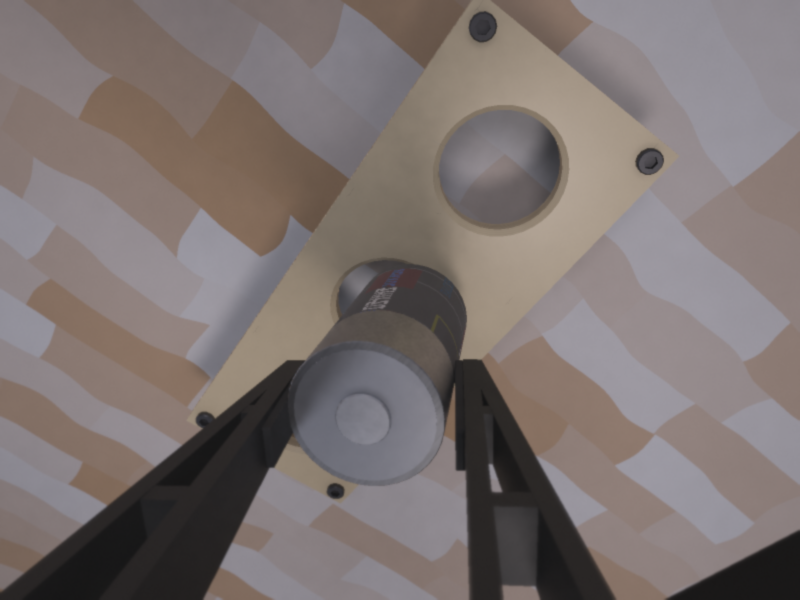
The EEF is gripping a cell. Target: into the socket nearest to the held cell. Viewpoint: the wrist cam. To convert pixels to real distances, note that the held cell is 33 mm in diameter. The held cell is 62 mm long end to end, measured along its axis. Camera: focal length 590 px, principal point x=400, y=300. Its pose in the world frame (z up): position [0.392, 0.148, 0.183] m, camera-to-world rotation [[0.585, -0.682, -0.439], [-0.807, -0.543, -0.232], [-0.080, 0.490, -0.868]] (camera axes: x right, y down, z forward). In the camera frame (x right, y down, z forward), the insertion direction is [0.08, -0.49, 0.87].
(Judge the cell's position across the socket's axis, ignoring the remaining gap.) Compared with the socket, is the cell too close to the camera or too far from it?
Too close
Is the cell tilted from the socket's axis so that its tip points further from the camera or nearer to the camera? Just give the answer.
further
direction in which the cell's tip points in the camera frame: [0.18, -0.31, 0.94]
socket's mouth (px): x=388, y=310
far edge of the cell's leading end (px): x=402, y=366
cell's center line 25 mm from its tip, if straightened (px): x=405, y=366
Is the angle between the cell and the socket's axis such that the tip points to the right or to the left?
right
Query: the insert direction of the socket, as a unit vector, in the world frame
[0.00, 0.00, -1.00]
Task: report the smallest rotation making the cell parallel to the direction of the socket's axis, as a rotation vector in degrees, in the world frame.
[11, -6, 0]
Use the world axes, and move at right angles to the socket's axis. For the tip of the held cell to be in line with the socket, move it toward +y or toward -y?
+y
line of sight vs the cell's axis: 22 degrees
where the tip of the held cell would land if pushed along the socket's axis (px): x=413, y=304
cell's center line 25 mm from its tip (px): x=396, y=349
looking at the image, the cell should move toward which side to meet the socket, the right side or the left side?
the left side
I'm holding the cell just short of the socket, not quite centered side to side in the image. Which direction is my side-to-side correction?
Leftward.
